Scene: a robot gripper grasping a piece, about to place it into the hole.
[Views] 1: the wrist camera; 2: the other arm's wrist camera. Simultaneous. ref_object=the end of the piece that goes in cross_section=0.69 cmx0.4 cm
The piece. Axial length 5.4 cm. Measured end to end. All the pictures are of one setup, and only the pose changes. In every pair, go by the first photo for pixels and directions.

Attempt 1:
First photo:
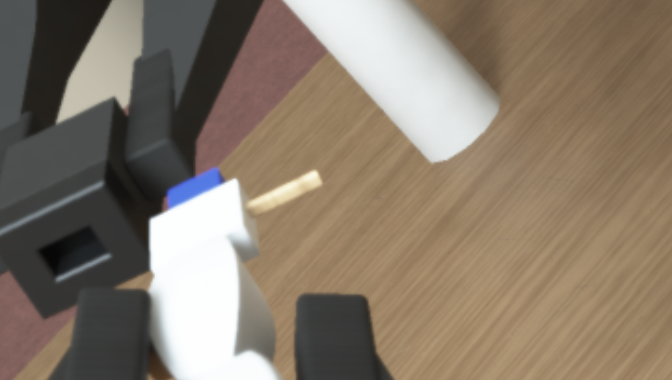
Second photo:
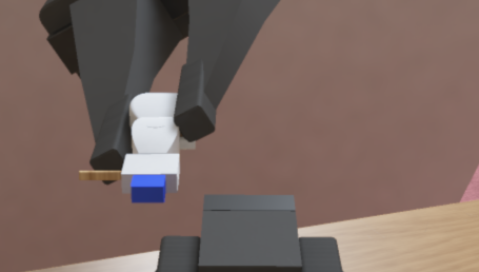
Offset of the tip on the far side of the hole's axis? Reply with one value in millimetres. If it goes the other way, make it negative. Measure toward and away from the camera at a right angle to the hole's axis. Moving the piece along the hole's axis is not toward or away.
-15
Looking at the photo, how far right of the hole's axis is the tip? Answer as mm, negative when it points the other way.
16
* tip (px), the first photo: [200, 189]
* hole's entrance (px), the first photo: [72, 253]
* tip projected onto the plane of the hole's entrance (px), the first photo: [200, 166]
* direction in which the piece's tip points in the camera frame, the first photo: [-0.08, -0.41, 0.91]

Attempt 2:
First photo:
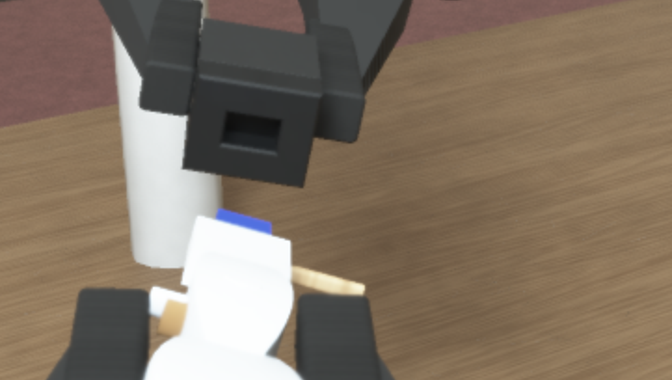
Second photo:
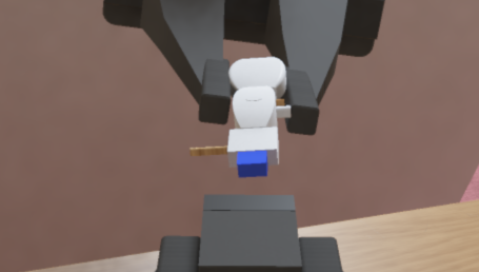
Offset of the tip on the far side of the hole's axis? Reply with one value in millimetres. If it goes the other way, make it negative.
1
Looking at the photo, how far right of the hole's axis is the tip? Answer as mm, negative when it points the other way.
-1
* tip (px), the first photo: [240, 229]
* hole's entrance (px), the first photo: [251, 133]
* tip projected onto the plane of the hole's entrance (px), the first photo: [241, 142]
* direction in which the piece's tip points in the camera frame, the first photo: [0.03, -0.20, 0.98]

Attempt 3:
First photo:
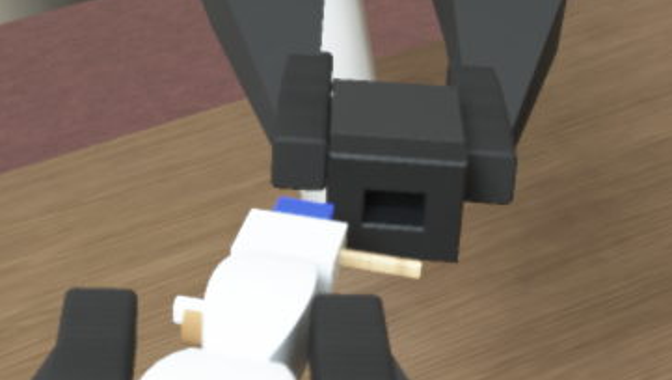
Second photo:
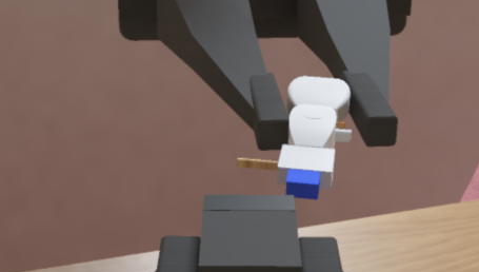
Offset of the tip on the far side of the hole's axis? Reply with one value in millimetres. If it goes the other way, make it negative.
-4
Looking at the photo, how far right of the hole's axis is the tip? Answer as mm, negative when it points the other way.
-11
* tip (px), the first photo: [306, 214]
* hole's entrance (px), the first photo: [394, 210]
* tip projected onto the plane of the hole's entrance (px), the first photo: [308, 181]
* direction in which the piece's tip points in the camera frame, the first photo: [0.24, -0.29, 0.93]

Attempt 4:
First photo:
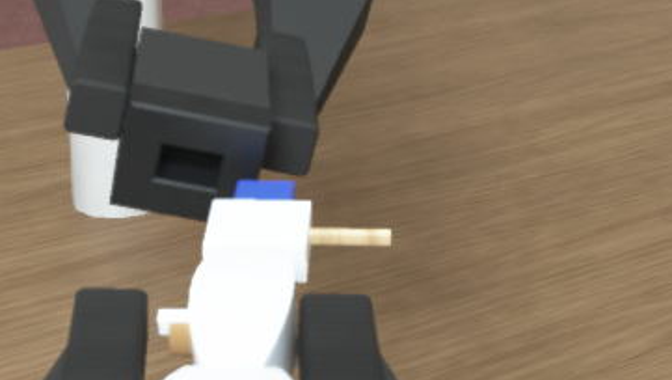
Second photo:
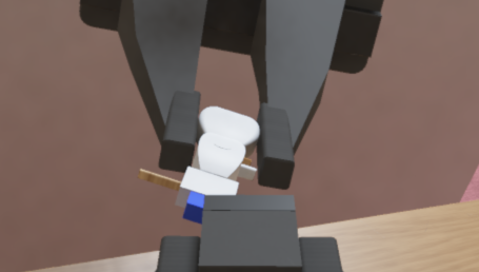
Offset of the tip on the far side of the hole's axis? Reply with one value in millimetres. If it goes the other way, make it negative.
2
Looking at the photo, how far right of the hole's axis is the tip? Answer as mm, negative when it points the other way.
10
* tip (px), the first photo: [267, 194]
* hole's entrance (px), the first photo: [189, 168]
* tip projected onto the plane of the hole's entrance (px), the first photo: [266, 181]
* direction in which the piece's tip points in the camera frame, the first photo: [0.11, -0.39, 0.91]

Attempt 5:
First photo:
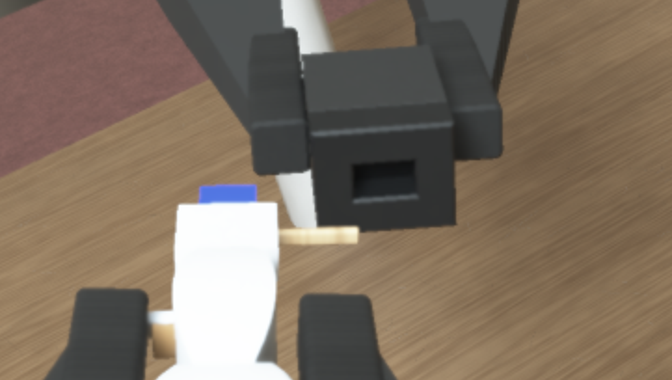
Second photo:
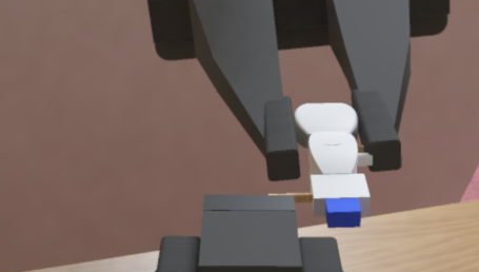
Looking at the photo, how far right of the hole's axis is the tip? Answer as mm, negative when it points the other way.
-20
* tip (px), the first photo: [228, 198]
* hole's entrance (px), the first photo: [385, 181]
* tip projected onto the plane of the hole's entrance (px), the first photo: [228, 190]
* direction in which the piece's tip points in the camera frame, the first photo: [0.00, -0.36, 0.93]

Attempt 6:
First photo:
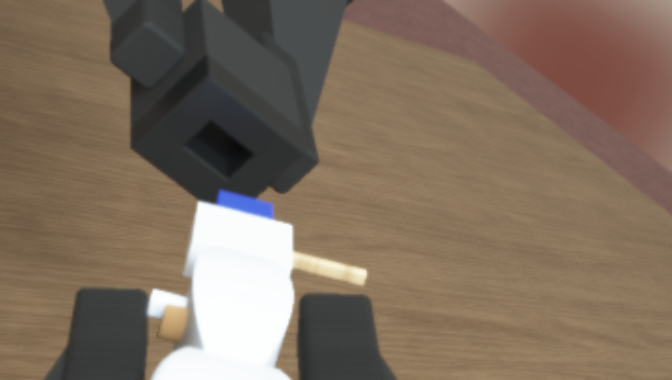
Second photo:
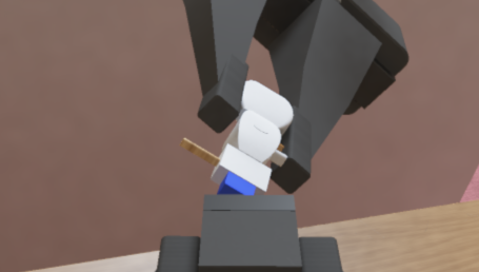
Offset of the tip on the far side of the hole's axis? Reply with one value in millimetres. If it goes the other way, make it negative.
2
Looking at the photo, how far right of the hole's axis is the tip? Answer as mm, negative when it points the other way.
2
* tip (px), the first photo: [242, 210]
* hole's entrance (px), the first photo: [219, 151]
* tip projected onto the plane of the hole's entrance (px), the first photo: [236, 163]
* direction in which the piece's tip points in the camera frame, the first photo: [0.04, -0.30, 0.95]
